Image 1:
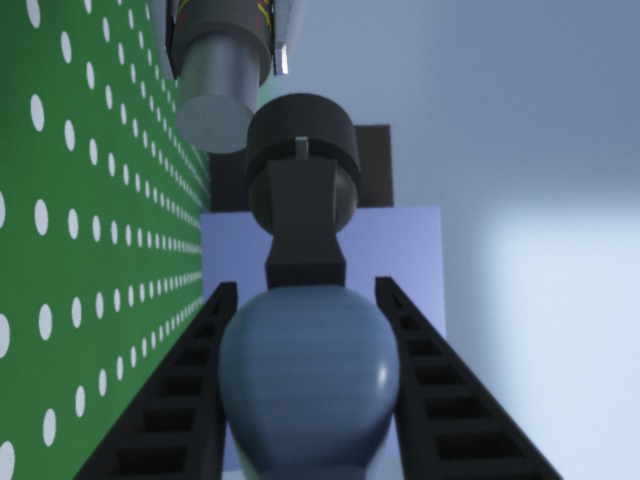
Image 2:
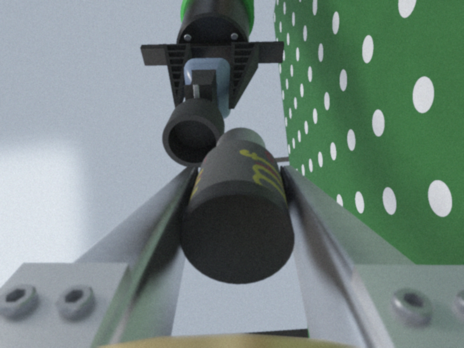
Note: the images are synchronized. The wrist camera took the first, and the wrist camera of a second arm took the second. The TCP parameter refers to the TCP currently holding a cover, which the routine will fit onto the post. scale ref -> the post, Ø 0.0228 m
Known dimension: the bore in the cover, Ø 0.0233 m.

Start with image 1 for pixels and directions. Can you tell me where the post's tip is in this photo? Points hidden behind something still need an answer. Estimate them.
(217, 125)

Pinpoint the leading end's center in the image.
(301, 138)

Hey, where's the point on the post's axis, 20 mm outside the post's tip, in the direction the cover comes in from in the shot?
(213, 181)

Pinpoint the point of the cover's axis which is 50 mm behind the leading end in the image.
(306, 284)

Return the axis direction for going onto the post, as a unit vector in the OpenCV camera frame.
[-0.05, -0.84, 0.53]

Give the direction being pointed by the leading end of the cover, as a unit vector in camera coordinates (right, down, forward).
[-0.05, -0.76, 0.65]

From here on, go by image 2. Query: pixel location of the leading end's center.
(192, 142)

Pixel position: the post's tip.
(240, 151)

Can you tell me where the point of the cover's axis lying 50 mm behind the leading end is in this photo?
(204, 104)

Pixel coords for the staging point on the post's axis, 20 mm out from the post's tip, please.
(241, 137)

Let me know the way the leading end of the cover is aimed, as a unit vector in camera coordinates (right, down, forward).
[-0.06, 0.56, -0.83]

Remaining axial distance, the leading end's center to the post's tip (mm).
7.3 mm

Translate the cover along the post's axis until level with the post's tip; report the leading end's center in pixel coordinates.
(189, 148)

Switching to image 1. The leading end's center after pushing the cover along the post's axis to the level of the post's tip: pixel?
(300, 119)

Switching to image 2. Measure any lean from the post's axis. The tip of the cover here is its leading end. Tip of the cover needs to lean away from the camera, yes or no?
No

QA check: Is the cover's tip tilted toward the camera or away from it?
The tip is tilted 8° away from the camera.
